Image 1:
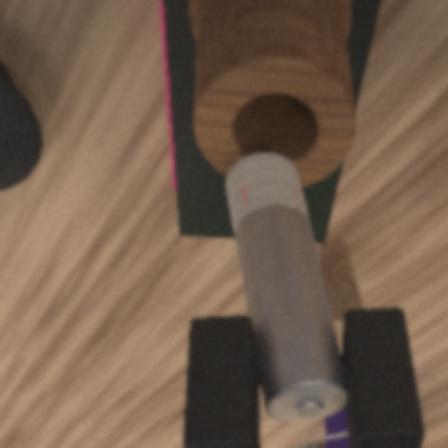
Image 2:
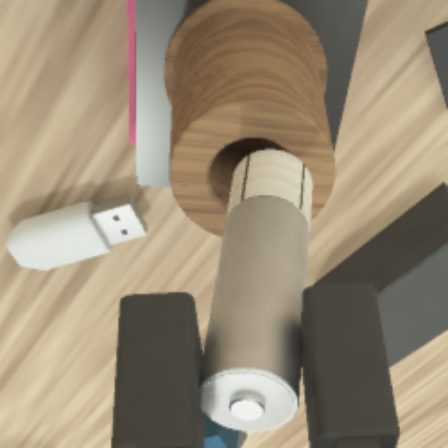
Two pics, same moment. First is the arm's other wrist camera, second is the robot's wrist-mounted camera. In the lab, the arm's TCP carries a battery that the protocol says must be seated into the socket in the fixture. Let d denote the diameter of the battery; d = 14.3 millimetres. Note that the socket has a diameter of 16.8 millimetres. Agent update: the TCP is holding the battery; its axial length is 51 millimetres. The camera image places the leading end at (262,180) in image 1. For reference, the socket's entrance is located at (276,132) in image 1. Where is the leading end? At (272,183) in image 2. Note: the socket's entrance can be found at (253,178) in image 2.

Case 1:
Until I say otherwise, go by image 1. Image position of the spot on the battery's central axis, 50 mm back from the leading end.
(308,404)
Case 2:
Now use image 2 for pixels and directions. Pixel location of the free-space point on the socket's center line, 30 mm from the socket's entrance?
(261,288)
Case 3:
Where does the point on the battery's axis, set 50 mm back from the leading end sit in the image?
(247,403)
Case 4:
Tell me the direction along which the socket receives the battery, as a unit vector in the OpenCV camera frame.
[-0.07, -0.78, 0.62]
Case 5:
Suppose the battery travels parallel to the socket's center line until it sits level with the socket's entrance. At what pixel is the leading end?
(270,157)
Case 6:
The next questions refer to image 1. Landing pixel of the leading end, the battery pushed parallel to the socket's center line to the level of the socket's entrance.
(261,151)
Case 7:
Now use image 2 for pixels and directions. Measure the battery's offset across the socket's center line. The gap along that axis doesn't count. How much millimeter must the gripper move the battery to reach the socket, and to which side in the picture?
3.5 mm to the left
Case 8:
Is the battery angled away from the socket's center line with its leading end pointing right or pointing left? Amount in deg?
right, 7°
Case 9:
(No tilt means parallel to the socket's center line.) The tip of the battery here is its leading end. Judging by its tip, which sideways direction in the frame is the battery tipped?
Right
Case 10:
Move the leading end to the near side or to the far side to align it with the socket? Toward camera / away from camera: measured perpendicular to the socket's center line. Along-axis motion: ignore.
far side
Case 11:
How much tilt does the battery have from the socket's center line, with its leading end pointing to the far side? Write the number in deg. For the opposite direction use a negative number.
0
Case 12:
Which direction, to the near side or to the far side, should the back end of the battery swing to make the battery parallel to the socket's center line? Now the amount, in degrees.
0°
